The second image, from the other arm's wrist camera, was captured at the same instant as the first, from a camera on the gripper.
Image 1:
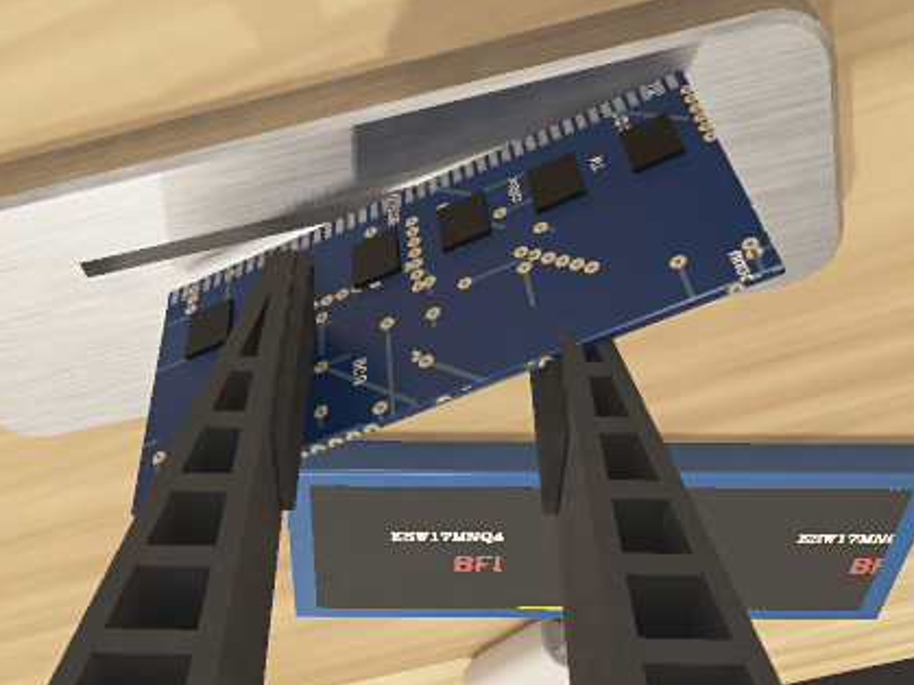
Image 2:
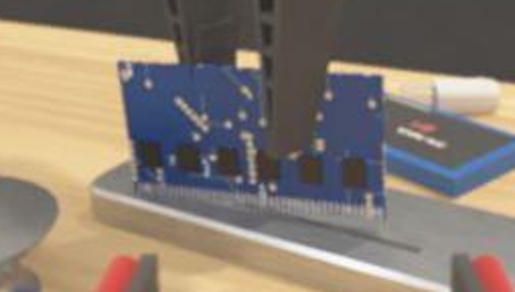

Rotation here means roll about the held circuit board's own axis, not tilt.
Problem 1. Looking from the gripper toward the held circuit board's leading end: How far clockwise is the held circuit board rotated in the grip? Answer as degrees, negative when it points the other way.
-26
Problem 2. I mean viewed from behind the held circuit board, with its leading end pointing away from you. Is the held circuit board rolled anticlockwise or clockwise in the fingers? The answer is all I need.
anticlockwise
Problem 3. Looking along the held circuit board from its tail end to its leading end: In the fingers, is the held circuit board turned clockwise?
no
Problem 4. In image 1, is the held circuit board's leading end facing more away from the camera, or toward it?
away
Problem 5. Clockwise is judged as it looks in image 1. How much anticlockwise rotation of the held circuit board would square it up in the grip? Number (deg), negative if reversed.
-26
